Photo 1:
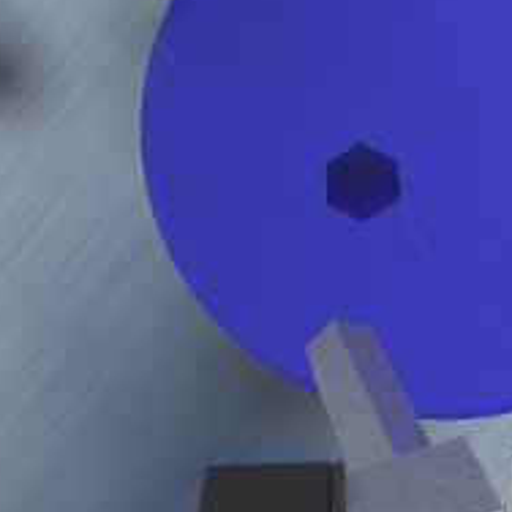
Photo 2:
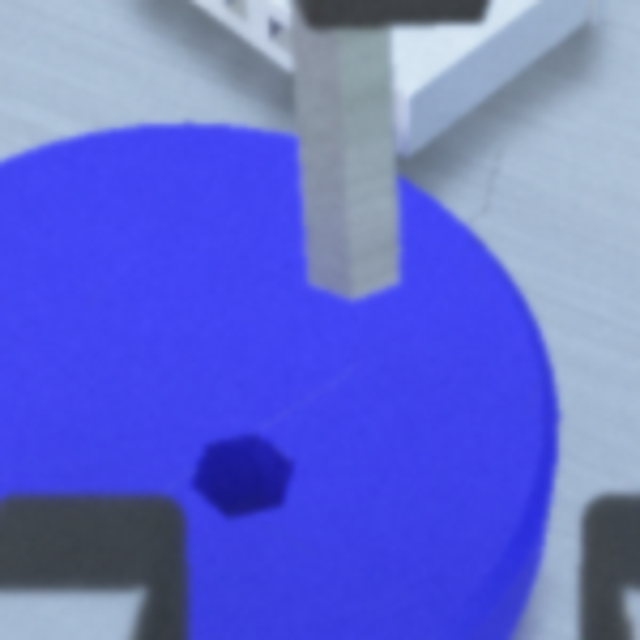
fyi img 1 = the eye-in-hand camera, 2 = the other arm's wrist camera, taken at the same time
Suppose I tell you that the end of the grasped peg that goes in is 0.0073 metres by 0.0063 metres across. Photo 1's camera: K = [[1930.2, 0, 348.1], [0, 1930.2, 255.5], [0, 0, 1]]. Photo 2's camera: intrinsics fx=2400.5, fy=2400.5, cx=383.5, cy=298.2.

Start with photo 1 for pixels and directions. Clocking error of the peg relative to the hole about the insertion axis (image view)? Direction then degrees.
CCW 12 deg
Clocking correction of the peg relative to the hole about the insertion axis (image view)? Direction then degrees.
CW 12 deg
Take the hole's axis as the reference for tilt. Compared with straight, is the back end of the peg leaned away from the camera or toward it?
Toward the camera
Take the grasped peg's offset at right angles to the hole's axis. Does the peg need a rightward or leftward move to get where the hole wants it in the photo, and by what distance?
Rightward, 0.9 mm
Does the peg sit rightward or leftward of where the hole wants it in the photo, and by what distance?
Leftward, 0.9 mm
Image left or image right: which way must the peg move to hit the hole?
Image right
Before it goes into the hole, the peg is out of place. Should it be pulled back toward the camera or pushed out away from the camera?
Pulled back
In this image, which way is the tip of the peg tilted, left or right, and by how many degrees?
Left, 11 degrees
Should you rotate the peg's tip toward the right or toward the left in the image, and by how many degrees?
Toward the right, 11°
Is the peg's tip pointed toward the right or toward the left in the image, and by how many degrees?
Toward the left, 11°
